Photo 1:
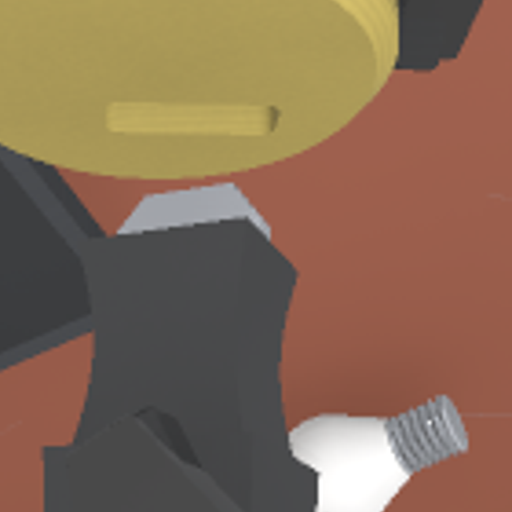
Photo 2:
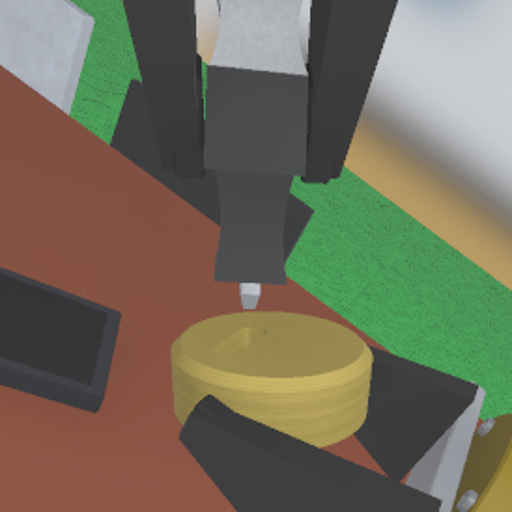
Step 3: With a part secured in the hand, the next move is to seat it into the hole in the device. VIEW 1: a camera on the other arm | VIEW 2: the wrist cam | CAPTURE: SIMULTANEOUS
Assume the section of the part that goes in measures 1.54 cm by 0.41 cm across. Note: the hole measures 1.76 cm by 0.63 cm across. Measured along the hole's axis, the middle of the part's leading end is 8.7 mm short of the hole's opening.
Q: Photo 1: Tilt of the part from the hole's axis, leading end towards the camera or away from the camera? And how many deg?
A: 1 deg away
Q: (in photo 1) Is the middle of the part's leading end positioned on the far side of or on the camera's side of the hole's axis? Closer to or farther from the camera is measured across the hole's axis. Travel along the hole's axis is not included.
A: Camera's side
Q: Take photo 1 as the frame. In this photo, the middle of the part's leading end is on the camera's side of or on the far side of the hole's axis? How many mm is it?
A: 1.7 mm to the camera's side
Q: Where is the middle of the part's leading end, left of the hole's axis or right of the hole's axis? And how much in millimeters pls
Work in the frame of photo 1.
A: 0.1 mm left
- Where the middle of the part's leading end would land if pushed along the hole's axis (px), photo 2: (248, 341)
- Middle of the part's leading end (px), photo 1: (192, 194)
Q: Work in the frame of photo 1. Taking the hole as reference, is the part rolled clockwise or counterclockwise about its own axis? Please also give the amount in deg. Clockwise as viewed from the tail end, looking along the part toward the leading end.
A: 27 deg counterclockwise
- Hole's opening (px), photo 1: (191, 119)
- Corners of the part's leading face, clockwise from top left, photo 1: (143, 196), (232, 182), (242, 193), (154, 206)
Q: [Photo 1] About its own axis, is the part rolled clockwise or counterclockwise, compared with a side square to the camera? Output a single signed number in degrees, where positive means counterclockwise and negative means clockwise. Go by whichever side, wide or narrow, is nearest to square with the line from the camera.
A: 24
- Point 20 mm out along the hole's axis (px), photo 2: (240, 249)
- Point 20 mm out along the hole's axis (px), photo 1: (198, 311)
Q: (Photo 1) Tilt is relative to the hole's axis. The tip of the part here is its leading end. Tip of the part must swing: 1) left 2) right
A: 1
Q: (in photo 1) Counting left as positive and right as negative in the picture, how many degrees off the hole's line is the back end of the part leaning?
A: 3°
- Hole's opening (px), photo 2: (240, 340)
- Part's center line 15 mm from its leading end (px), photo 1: (189, 342)
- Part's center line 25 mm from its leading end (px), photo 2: (252, 178)
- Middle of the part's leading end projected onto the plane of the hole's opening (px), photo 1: (189, 110)
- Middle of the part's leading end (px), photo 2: (248, 303)
